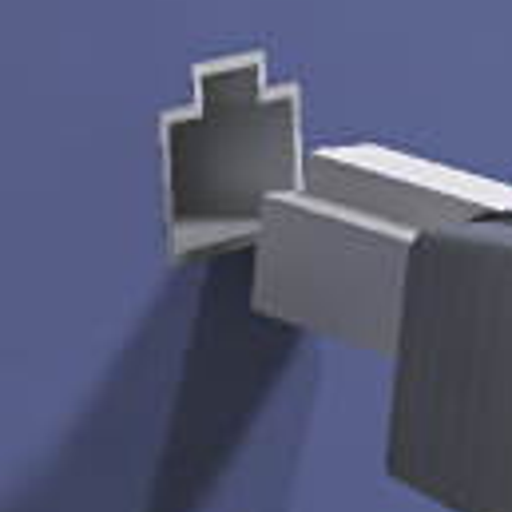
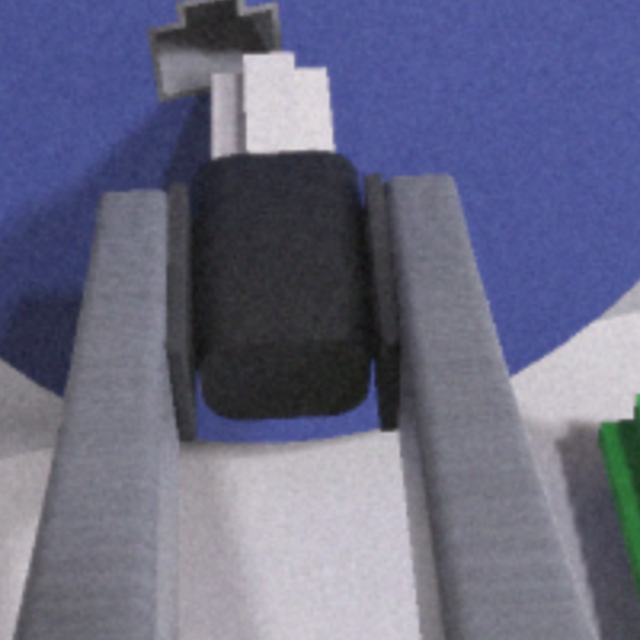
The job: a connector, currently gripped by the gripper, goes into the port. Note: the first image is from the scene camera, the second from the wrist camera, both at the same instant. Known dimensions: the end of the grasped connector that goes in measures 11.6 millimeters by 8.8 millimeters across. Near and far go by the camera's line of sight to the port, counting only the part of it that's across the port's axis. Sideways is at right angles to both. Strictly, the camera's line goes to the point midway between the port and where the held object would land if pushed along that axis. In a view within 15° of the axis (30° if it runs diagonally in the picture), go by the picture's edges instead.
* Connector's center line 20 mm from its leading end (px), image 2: [277, 228]
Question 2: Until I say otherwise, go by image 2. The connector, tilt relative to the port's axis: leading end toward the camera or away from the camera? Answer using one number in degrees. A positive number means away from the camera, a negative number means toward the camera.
-5
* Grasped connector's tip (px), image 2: [270, 95]
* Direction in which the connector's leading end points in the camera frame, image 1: [-0.68, -0.29, 0.67]
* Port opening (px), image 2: [217, 52]
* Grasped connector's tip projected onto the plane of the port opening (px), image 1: [281, 238]
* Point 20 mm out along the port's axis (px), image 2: [260, 150]
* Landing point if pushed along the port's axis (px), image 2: [263, 81]
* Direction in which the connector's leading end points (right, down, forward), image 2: [-0.01, -0.73, 0.68]
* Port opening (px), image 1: [233, 173]
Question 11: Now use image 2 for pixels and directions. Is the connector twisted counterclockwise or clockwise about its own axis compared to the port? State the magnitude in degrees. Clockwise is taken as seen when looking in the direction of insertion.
2° clockwise
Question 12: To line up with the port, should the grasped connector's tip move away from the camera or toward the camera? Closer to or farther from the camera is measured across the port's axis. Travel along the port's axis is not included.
Toward
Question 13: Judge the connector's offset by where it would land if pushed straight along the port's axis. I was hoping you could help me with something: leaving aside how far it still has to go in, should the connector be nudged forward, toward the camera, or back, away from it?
forward
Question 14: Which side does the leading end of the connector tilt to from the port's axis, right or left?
Right
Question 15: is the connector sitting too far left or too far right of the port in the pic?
too far right
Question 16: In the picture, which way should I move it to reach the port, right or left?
left
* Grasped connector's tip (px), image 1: [327, 241]
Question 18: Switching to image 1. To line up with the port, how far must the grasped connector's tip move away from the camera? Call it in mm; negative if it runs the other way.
-5.2
